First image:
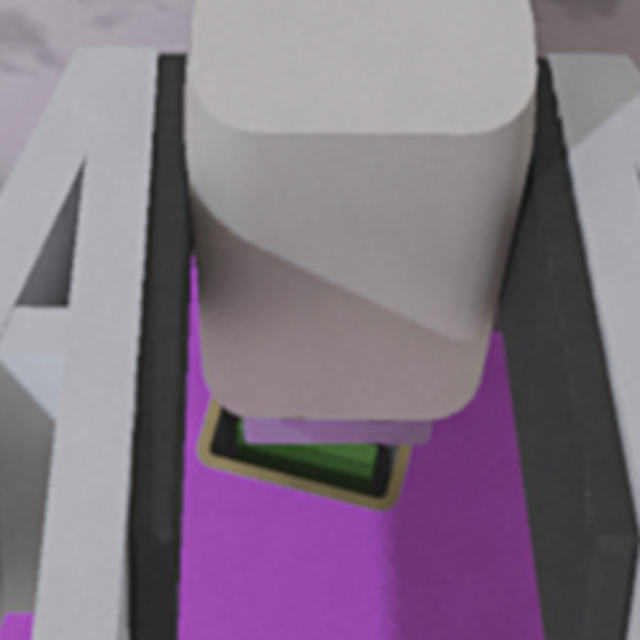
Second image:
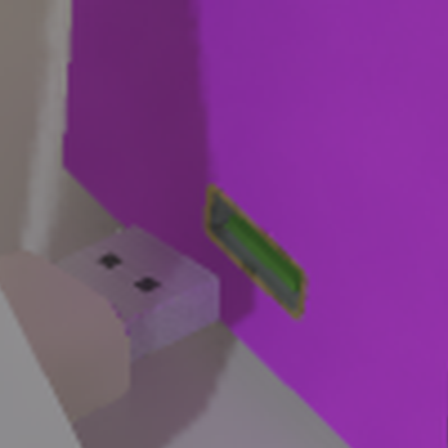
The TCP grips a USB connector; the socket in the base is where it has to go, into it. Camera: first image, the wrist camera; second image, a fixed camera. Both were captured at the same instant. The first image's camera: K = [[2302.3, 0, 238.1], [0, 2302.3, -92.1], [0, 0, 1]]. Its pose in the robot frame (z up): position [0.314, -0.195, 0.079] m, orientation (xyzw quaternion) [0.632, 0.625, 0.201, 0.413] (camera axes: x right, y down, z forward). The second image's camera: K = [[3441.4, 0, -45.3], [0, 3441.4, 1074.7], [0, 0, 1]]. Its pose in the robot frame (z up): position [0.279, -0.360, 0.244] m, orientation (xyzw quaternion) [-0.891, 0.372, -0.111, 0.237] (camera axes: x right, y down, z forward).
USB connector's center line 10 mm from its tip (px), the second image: (91, 312)
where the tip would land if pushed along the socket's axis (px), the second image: (241, 236)
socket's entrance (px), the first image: (304, 444)
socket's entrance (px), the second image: (255, 252)
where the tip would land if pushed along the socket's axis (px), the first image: (331, 456)
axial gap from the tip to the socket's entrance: 7 mm
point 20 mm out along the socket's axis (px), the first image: (315, 311)
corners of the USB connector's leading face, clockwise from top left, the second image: (135, 222), (221, 276), (222, 320), (136, 266)
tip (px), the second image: (178, 271)
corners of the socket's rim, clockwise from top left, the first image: (226, 388), (402, 433), (385, 501), (206, 455)
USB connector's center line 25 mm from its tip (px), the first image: (347, 262)
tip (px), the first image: (336, 411)
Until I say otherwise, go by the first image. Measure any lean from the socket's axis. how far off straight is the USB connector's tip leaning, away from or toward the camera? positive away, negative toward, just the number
+5°
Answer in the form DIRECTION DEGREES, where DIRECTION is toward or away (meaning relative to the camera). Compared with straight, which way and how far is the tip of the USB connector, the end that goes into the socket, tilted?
away 5
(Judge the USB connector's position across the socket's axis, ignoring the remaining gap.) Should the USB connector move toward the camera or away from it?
away
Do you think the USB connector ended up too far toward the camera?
Yes
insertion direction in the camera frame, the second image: [0.80, -0.51, 0.32]
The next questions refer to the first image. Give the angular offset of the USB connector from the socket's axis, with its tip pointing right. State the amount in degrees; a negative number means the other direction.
+1
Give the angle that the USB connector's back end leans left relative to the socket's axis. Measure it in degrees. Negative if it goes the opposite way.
+1
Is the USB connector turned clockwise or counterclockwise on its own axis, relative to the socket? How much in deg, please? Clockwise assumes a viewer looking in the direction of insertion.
15° counterclockwise
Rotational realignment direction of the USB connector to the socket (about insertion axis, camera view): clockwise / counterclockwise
clockwise
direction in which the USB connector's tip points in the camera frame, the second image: [0.80, -0.46, 0.40]
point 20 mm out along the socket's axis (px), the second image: (79, 350)
